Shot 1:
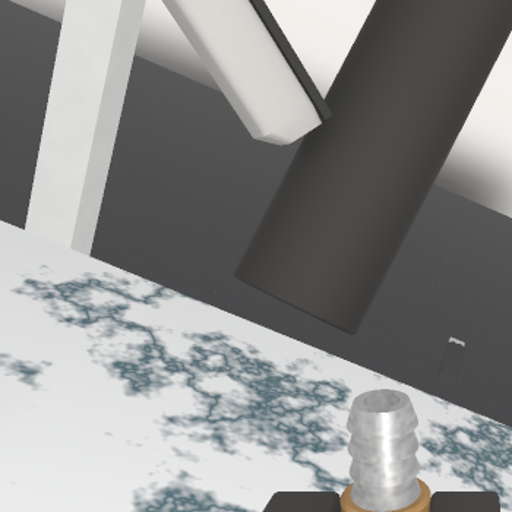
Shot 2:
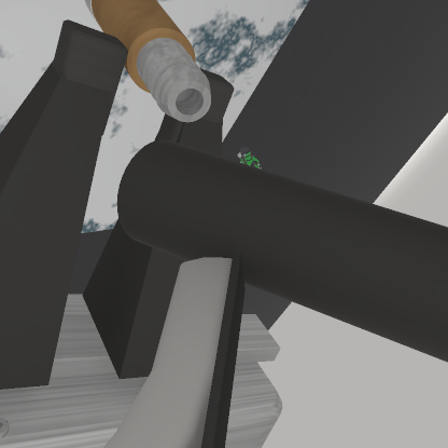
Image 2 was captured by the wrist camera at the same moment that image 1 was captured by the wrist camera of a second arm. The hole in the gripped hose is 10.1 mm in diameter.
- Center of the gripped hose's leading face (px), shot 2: (154, 191)

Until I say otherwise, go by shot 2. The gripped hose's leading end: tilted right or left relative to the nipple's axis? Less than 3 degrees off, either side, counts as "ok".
Left
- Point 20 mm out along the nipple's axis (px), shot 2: (236, 169)
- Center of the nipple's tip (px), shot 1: (381, 400)
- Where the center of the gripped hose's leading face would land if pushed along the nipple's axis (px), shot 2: (124, 134)
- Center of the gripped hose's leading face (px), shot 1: (294, 306)
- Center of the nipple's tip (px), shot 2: (189, 102)
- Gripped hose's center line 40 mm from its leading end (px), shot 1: (450, 6)
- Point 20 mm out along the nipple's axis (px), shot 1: (374, 254)
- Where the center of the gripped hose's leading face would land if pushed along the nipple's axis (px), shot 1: (305, 430)

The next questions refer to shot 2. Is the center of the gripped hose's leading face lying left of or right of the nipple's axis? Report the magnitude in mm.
Left, 12.0 mm
